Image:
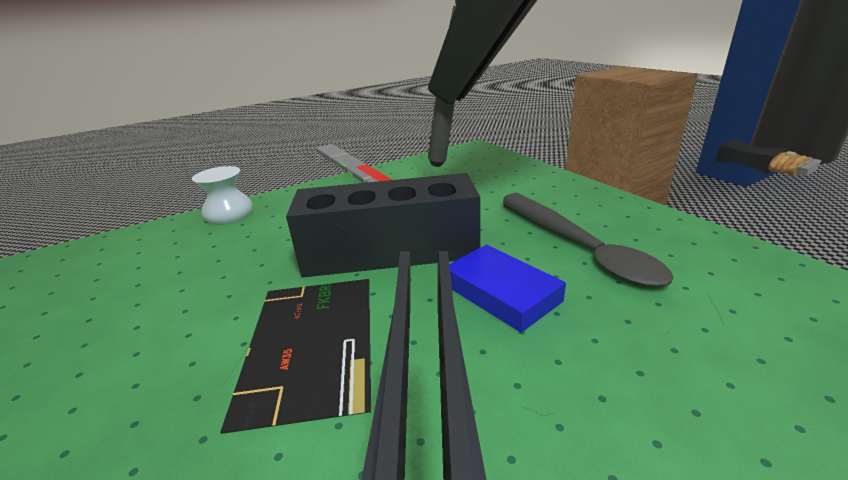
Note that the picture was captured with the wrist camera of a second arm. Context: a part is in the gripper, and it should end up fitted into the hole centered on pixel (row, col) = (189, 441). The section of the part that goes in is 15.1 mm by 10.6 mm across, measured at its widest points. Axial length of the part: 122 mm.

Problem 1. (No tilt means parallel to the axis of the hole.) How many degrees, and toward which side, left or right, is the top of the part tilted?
10 degrees, right

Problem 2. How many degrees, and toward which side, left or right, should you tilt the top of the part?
10 degrees, left

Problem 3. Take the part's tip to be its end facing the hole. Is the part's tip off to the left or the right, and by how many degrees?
The left, 10°

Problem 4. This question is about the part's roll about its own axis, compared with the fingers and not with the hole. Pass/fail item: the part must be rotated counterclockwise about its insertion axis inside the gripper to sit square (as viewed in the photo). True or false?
False

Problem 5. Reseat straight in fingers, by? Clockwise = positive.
+23°

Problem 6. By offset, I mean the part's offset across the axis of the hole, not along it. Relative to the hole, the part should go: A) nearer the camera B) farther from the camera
A

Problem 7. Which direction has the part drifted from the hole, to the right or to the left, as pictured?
It has drifted to the left.

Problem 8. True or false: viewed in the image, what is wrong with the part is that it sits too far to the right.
False

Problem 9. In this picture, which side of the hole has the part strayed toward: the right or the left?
It has strayed toward the left.
